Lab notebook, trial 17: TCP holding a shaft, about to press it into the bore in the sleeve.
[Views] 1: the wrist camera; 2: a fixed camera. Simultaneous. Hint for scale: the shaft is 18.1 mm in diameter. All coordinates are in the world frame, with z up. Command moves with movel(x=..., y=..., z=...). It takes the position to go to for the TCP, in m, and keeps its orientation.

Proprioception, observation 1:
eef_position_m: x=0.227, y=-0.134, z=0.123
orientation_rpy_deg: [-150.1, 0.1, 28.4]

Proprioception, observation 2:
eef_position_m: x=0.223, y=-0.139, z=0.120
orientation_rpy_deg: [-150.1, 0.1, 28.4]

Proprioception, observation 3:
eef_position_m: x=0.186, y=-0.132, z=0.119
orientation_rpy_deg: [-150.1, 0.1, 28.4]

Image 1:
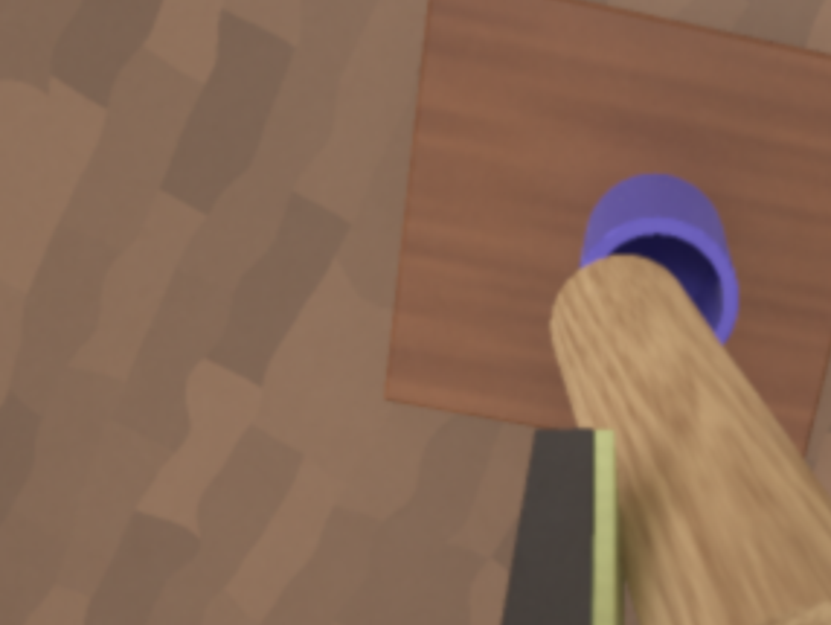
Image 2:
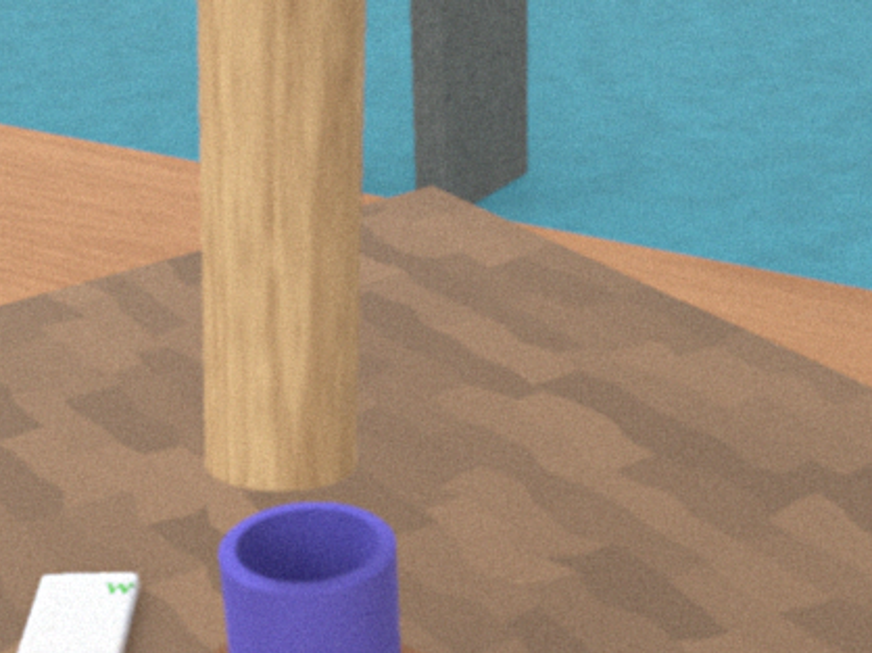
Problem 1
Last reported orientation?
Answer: [-150.1, 0.1, 28.4]
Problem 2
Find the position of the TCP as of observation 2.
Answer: x=0.223, y=-0.139, z=0.120
